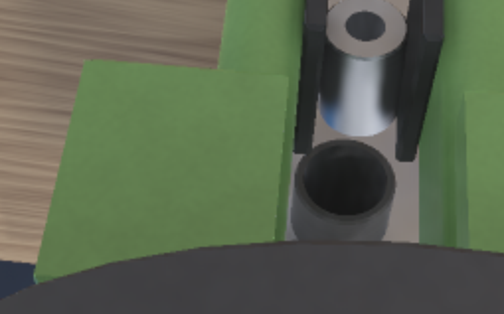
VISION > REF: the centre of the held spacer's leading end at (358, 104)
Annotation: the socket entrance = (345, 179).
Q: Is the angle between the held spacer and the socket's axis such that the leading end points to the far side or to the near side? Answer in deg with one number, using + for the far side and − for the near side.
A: -1
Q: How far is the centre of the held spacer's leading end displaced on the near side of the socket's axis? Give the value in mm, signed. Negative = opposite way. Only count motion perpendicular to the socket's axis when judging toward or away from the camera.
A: 5.1
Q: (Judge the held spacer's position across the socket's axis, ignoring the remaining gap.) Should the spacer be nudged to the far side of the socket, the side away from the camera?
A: Yes
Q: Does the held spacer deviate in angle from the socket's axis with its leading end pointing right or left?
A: right
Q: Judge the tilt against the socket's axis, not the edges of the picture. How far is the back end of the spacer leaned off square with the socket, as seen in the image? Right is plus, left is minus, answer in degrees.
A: -3°
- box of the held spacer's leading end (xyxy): [318, 73, 398, 136]
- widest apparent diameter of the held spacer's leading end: 80 px
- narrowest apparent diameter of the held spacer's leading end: 63 px
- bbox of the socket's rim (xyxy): [303, 144, 387, 215]
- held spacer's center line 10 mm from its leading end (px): (363, 50)
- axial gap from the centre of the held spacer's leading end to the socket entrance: 24.4 mm
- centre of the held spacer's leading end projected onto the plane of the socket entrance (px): (341, 211)
